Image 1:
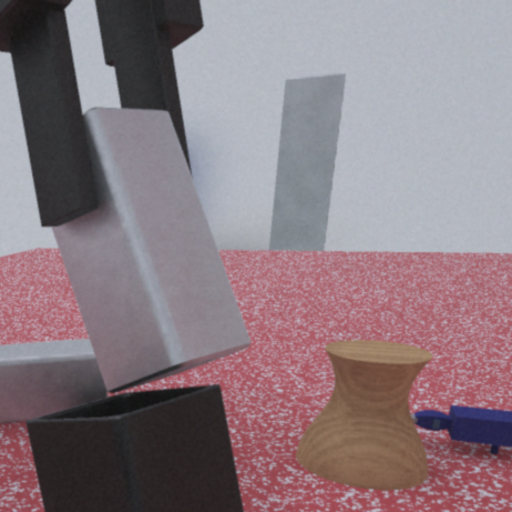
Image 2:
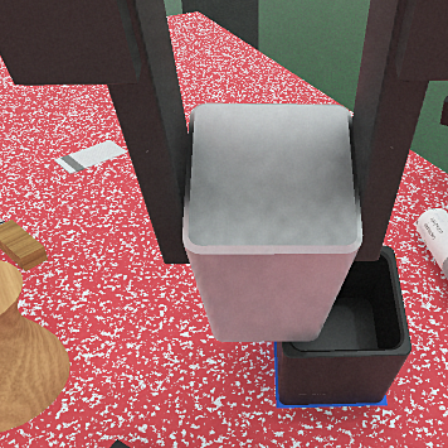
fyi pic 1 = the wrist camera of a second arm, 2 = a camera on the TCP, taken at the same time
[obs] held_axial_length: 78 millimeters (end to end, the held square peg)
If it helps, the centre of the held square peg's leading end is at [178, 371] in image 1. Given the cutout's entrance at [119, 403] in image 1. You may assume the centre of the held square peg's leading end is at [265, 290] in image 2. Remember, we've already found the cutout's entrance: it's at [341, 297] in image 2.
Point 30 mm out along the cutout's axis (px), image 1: [99, 300]
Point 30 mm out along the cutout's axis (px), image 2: [354, 249]
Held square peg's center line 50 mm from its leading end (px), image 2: [269, 228]
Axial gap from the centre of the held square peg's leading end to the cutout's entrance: 4 mm
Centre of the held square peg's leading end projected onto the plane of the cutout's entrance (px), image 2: [265, 296]
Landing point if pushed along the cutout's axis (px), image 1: [181, 384]
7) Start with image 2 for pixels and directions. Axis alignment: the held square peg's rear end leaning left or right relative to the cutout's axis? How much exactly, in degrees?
Right, 2 degrees
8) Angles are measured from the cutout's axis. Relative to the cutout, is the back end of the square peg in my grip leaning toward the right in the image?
Yes
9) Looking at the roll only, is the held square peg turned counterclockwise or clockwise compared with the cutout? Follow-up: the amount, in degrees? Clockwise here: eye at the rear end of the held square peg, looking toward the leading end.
Clockwise, 1 degree
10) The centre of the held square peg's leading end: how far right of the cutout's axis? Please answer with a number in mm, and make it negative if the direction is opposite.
-26
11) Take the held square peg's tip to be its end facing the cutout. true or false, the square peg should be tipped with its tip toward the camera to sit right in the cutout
true
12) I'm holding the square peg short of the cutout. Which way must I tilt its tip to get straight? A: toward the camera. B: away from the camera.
A
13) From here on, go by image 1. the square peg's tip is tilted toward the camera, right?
yes
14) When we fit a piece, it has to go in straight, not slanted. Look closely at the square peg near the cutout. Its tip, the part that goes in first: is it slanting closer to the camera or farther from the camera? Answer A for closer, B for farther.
A
